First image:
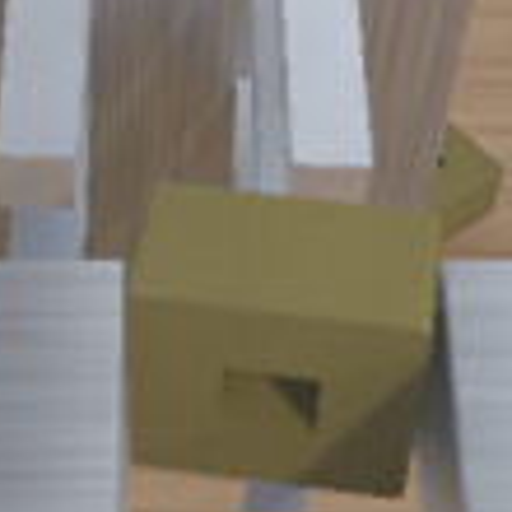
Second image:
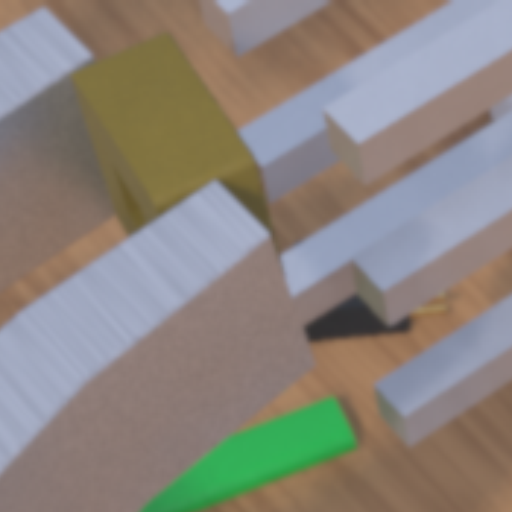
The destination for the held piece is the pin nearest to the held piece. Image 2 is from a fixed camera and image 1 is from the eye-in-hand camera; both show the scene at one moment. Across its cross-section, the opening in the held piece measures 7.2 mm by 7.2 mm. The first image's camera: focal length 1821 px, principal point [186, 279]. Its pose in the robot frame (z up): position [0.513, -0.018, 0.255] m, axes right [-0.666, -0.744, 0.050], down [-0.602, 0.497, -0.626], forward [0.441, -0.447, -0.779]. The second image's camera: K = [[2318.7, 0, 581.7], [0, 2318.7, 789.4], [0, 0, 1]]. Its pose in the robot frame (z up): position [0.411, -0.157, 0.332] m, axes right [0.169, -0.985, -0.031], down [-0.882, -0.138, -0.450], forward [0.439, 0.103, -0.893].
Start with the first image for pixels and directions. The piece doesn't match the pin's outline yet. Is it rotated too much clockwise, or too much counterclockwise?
It's rotated too much counterclockwise.
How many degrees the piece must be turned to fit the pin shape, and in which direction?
3° clockwise
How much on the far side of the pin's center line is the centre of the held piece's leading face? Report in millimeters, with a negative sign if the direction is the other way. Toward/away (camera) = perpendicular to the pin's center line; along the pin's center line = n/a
-2
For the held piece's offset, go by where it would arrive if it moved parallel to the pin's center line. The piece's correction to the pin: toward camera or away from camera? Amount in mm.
Away from camera, 2 mm.
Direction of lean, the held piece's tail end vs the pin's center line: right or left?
Left
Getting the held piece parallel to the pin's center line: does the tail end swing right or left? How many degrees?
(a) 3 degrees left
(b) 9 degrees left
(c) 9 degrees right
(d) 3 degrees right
c
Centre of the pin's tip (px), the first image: [328, 191]
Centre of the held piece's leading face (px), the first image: [287, 286]
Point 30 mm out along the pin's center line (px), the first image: [349, 503]
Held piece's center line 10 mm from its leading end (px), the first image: [272, 390]
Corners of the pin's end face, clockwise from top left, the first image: [292, 163], [371, 166], [361, 217], [285, 215]
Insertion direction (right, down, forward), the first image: [0.00, -0.78, 0.63]
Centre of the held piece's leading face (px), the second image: [231, 168]
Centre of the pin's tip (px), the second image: [344, 147]
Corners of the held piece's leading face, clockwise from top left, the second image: [166, 26], [256, 157], [293, 305], [207, 177]
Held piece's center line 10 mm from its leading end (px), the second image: [144, 206]
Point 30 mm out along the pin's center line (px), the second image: [108, 291]
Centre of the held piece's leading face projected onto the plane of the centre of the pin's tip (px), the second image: [320, 113]
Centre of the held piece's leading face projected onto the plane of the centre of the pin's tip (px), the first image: [282, 175]
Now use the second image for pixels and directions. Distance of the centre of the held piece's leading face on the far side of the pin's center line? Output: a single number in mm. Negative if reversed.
1
